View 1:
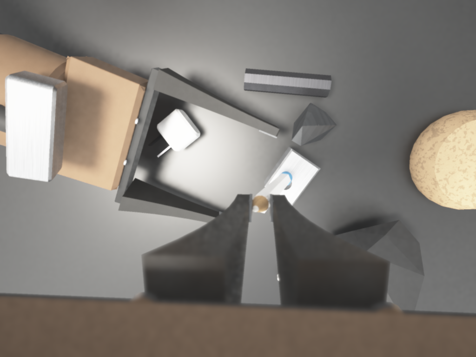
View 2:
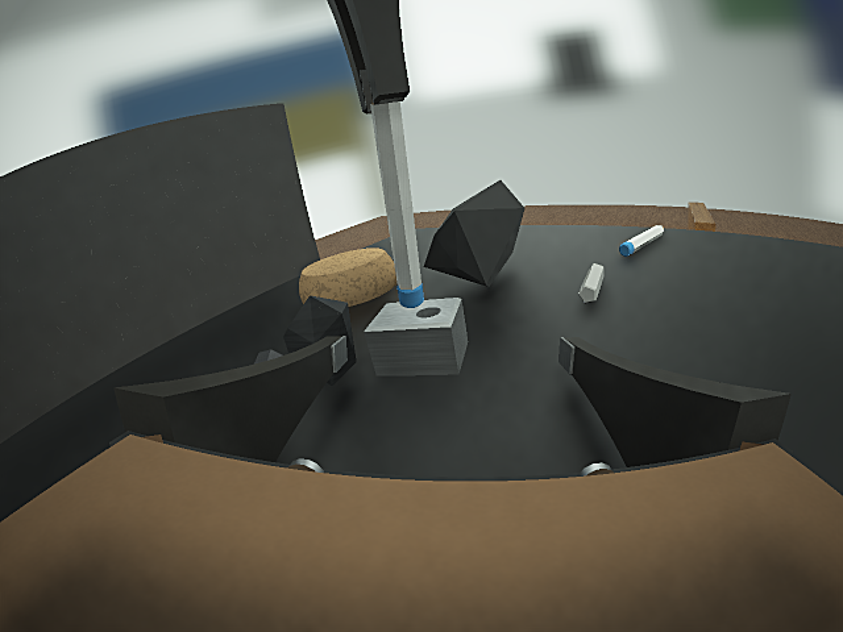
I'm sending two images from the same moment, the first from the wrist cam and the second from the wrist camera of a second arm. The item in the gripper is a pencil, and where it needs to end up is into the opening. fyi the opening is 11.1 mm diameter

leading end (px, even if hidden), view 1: (286, 177)
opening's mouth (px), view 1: (285, 183)
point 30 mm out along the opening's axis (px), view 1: (289, 191)
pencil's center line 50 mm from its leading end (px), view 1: (273, 190)
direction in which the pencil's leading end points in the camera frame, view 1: [0.33, -0.17, 0.93]
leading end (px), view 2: (411, 302)
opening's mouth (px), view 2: (428, 312)
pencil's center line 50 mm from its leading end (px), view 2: (396, 189)
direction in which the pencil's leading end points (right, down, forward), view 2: [0.10, 0.79, 0.60]
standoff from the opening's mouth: 6.8 mm
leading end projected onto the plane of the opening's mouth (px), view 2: (415, 316)
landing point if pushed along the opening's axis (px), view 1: (285, 176)
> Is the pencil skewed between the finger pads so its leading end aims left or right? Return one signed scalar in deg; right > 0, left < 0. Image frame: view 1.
14
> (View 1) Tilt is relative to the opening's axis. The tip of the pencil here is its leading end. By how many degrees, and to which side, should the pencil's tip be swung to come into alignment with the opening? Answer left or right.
14 degrees, left
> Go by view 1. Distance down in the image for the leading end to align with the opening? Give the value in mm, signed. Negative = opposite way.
6.4
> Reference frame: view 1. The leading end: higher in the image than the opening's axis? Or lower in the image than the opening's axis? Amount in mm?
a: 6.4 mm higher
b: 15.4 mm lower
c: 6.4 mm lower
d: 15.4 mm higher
a
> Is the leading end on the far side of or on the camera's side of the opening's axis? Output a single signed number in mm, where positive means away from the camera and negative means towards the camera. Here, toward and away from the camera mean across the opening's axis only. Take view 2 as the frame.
-1.8
